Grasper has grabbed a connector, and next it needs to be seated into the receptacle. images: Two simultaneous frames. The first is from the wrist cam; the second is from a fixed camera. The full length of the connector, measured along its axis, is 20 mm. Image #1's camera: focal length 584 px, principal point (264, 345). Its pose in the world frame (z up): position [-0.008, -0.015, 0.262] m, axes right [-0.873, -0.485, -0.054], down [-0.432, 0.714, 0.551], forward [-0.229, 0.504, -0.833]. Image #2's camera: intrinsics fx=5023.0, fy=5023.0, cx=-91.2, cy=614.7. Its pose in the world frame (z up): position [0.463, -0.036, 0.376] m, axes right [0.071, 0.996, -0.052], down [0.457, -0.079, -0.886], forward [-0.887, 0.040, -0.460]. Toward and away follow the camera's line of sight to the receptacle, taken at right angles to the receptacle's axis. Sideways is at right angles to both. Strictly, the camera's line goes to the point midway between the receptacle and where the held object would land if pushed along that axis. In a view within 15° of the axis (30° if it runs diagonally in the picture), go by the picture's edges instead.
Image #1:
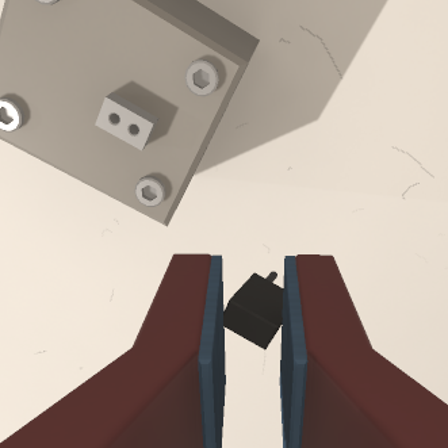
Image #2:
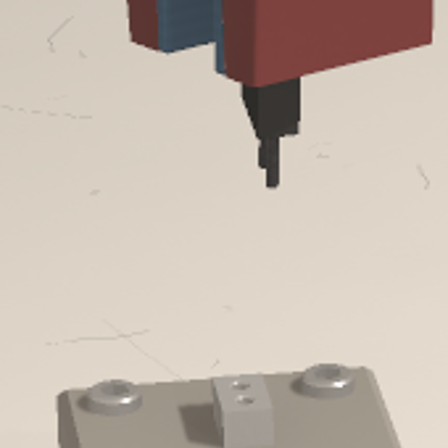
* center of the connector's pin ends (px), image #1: (282, 279)
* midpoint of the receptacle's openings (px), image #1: (124, 124)
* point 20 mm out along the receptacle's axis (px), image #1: (87, 158)
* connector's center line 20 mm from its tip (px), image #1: (248, 324)
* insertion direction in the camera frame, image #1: [0.05, -0.55, 0.83]
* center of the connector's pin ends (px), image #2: (268, 175)
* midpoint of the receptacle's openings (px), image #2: (242, 392)
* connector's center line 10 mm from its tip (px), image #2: (270, 98)
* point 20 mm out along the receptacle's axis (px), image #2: (238, 209)
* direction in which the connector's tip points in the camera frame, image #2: [0.03, 0.74, 0.67]
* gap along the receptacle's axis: 9 mm
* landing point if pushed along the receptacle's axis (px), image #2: (270, 250)
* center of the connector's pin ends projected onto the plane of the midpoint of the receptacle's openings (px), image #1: (283, 258)
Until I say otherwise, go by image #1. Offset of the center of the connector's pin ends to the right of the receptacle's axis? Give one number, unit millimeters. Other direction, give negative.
+34
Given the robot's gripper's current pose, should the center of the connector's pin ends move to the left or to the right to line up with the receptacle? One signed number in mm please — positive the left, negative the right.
+34
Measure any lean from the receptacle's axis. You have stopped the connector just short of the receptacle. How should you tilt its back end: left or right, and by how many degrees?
Right, 14.7°
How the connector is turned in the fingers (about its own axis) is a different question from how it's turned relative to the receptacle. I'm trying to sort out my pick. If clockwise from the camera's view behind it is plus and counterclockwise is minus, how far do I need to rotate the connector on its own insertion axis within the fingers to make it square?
-24.5°
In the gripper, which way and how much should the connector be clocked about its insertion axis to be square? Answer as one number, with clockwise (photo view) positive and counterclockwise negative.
-24.5°
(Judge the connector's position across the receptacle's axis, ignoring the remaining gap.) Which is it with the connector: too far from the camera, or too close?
Too far from the camera, 11 mm.
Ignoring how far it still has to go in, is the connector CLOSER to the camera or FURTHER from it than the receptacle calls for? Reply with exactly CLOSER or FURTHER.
FURTHER
